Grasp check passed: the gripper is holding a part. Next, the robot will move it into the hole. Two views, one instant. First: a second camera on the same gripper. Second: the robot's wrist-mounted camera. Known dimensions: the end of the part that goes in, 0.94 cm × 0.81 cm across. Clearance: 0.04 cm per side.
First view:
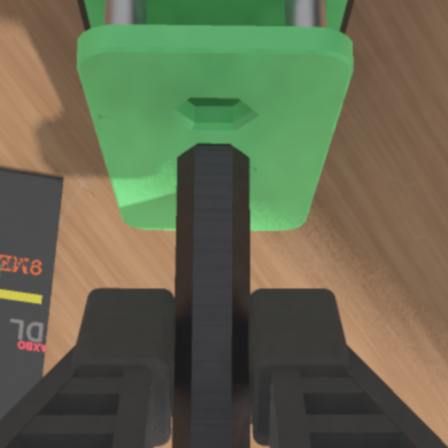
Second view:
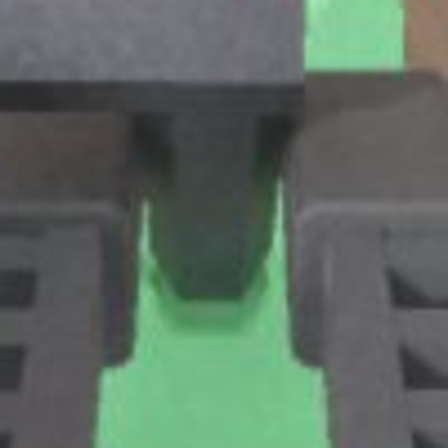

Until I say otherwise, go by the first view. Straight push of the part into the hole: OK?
Yes. It's lined up and straight, so guide it straight in.
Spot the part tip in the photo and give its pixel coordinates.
[213, 153]
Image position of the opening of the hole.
[213, 114]
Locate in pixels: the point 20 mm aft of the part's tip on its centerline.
[212, 304]
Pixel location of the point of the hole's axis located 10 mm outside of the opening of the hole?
[213, 187]
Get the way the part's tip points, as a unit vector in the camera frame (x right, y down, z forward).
[0.00, -0.97, 0.24]
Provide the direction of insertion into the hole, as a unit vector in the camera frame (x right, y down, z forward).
[0.00, -0.97, 0.24]
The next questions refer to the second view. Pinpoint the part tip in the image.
[210, 251]
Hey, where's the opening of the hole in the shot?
[210, 271]
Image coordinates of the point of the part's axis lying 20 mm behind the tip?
[212, 167]
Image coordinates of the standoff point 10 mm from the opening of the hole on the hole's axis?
[210, 235]
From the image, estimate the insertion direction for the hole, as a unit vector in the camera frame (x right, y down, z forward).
[-0.03, 0.38, 0.92]
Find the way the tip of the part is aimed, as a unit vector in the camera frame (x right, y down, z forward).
[-0.04, 0.38, 0.92]
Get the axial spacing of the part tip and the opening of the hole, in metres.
0.0054 m
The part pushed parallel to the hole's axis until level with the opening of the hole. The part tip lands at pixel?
[210, 270]
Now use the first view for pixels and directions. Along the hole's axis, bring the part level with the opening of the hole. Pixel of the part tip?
[213, 114]
